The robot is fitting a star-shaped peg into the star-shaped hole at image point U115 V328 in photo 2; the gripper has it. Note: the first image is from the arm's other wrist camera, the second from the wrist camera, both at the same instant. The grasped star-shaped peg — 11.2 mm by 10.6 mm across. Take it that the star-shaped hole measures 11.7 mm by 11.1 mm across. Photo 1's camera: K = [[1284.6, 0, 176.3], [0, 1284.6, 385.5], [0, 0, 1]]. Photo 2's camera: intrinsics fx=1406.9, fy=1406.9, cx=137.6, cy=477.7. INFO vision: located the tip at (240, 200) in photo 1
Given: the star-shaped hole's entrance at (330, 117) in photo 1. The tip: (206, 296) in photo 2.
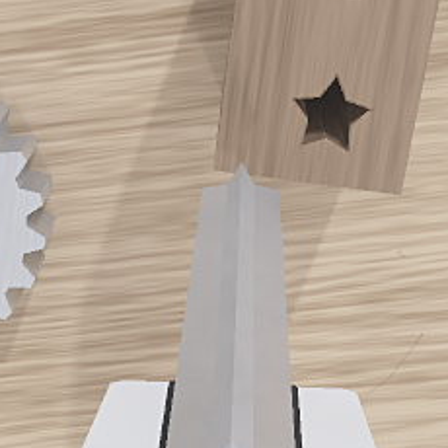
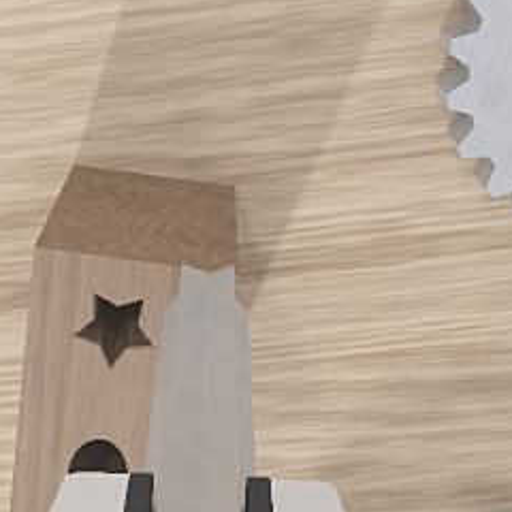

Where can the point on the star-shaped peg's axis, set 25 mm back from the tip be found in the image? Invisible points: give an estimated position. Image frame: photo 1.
(238, 253)

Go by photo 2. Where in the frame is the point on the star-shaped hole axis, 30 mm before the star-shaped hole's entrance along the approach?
(98, 402)

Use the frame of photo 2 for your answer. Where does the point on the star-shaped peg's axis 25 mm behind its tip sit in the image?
(204, 357)

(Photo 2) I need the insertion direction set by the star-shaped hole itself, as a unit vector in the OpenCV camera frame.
[0.06, -0.41, 0.91]

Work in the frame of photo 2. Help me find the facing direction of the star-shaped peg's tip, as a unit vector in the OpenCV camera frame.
[0.06, -0.41, 0.91]

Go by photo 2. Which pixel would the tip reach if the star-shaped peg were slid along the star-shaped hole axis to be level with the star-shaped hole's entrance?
(207, 268)

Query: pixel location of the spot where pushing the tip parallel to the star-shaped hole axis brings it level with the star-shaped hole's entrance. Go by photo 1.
(241, 175)

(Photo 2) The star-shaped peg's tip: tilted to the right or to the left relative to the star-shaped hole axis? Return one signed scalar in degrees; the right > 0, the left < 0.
0

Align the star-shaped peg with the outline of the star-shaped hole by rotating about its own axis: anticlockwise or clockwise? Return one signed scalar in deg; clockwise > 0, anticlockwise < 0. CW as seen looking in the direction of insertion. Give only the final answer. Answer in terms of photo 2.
6

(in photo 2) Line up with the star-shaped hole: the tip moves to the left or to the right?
left

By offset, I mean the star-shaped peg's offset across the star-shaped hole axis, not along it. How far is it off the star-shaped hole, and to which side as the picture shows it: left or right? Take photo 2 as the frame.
12 mm to the right

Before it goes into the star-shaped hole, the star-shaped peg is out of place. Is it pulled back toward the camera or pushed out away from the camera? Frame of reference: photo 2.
Pulled back

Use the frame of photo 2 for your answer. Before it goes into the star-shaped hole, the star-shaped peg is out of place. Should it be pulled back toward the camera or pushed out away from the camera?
Pushed out
